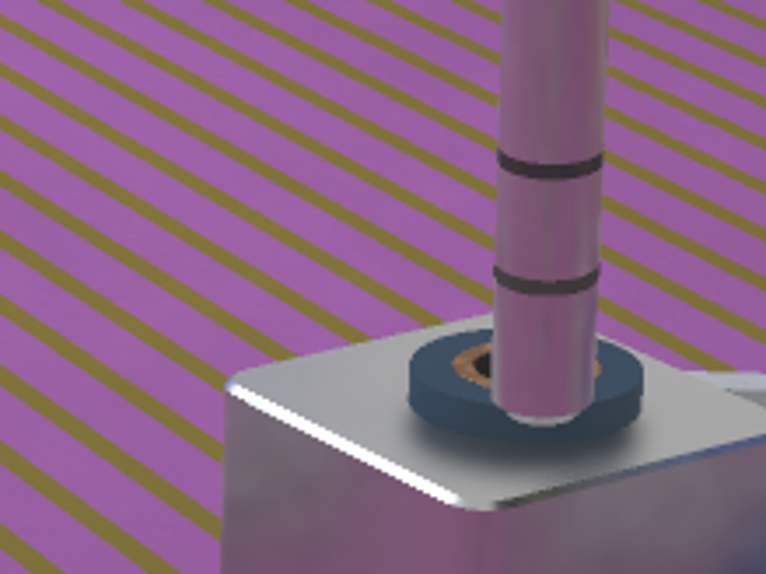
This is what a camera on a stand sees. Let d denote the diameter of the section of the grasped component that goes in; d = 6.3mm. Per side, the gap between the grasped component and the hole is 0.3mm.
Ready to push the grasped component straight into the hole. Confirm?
No. Swing the grasped component's back end 4° away from the viewer, pivoting on its tip. Move the grasped component 1.1 mm to the left and 12.0 mm away from the viewer. Then guide it straight in.
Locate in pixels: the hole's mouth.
x=526, y=366
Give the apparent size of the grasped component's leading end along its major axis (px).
72
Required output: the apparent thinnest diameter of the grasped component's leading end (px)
30
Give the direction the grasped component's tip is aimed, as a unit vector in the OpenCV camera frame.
[0.03, 0.87, 0.49]
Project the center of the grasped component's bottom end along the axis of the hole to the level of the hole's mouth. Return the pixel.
x=540, y=433
